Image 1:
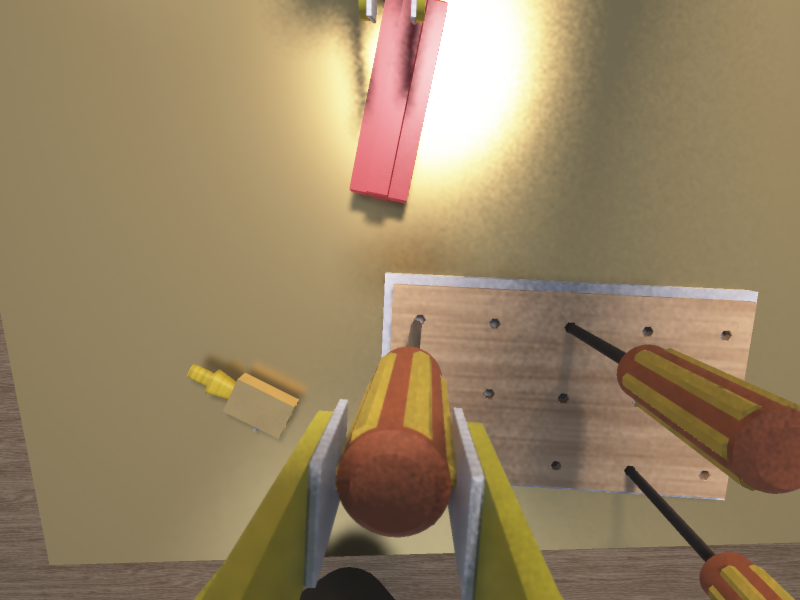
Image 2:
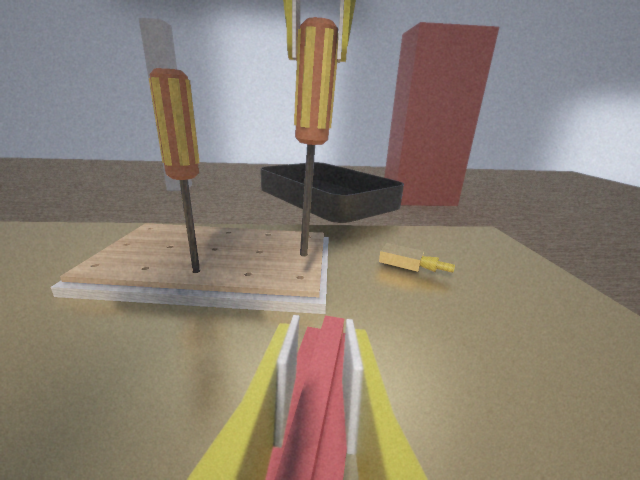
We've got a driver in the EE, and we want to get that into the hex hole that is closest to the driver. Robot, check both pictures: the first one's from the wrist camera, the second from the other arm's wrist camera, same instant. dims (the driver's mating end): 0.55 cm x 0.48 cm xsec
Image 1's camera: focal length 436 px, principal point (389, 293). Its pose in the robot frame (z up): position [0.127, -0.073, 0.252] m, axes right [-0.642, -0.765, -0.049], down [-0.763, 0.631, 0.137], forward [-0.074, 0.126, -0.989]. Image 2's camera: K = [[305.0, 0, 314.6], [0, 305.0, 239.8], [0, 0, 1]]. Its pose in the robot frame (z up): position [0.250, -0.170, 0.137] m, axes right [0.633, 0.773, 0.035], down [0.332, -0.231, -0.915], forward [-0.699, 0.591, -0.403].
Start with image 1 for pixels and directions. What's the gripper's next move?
Tilt the driver's back end 2° right, pivoting on its leading end. Shift the driver 2 mm right and 1 mm down in the image. Then guide it straight in.
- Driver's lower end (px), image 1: (416, 324)
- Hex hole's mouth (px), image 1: (420, 319)
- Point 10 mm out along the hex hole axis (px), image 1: (420, 323)
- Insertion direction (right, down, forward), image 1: [0.05, -0.14, 0.99]
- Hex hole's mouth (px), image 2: (300, 277)
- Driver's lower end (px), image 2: (303, 255)
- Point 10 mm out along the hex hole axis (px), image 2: (300, 265)
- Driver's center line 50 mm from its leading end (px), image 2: (308, 189)
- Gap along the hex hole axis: 20 mm
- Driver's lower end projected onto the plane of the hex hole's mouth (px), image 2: (303, 278)
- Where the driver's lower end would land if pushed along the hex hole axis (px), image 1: (416, 317)
